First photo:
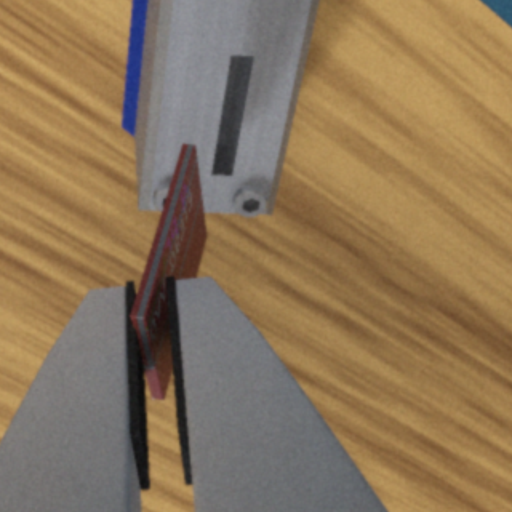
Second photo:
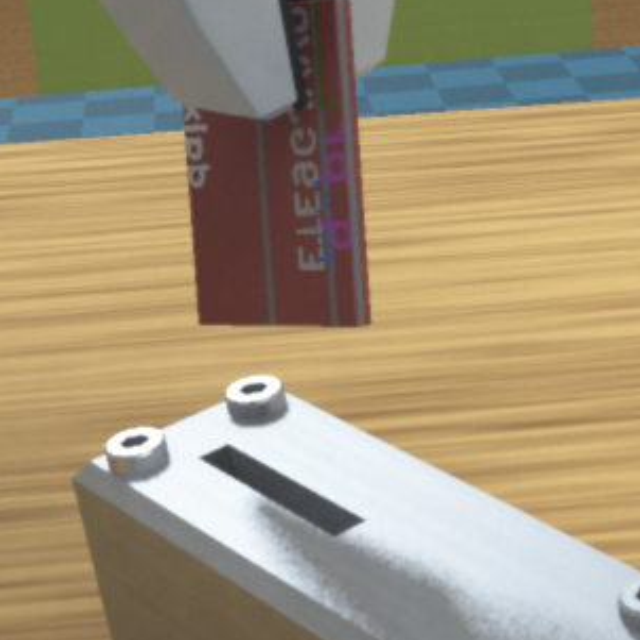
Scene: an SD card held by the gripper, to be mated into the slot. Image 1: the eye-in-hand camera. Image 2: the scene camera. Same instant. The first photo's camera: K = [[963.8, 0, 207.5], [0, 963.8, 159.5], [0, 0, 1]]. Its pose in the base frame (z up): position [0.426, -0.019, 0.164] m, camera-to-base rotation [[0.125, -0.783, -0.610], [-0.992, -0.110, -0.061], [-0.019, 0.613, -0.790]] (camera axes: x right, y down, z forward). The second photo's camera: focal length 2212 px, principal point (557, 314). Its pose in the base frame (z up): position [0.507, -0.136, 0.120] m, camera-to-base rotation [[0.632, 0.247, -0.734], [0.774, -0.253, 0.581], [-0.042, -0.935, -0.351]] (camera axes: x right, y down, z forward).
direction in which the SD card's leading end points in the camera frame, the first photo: [0.21, -0.75, 0.63]
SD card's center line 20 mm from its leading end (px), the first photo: (167, 292)
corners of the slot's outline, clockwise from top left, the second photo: (196, 457), (228, 443), (367, 520), (334, 537)
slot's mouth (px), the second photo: (278, 488)
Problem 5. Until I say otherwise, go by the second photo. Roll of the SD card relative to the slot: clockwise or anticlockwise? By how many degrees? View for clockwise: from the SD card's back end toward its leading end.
10.9 deg anticlockwise
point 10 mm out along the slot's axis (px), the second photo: (260, 399)
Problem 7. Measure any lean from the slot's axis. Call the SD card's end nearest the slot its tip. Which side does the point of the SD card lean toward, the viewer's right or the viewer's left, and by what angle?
The viewer's left, 7.3°
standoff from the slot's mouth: 14.0 mm
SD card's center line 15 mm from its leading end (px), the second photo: (272, 177)
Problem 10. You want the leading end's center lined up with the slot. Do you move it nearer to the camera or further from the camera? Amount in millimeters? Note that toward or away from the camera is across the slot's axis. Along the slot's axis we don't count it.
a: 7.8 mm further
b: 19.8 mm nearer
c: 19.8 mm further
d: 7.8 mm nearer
d
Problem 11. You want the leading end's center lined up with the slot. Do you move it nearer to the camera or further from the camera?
nearer
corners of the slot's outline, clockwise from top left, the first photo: (231, 54), (254, 56), (232, 175), (211, 175)
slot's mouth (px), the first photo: (231, 118)
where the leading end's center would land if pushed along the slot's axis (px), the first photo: (189, 140)
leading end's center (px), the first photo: (195, 191)
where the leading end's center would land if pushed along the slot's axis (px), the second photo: (306, 446)
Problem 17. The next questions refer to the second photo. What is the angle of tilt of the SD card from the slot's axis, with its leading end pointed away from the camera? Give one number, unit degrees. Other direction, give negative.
-19.3
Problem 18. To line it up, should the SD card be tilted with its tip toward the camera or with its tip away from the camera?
Tilt it 19.3° with its tip away from the camera.
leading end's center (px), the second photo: (282, 325)
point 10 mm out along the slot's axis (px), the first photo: (238, 153)
